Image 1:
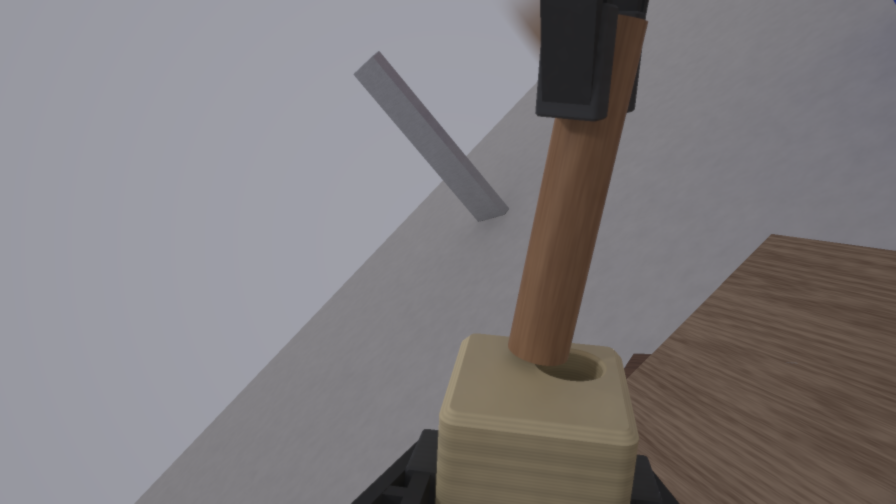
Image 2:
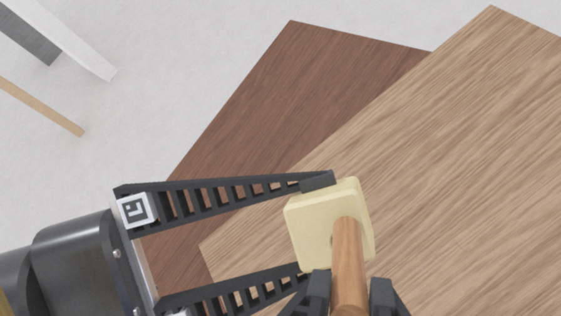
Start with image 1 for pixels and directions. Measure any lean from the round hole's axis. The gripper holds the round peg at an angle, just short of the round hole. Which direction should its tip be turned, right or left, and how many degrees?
Right, 7 degrees
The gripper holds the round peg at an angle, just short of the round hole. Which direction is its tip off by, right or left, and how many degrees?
Left, 7 degrees
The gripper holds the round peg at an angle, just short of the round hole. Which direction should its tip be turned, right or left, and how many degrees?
Right, 7 degrees
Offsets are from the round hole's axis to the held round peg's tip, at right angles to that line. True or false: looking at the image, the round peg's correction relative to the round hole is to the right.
True
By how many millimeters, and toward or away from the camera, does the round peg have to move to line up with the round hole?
2.4 mm toward the camera.
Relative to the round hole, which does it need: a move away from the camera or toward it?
toward
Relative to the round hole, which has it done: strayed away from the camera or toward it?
away
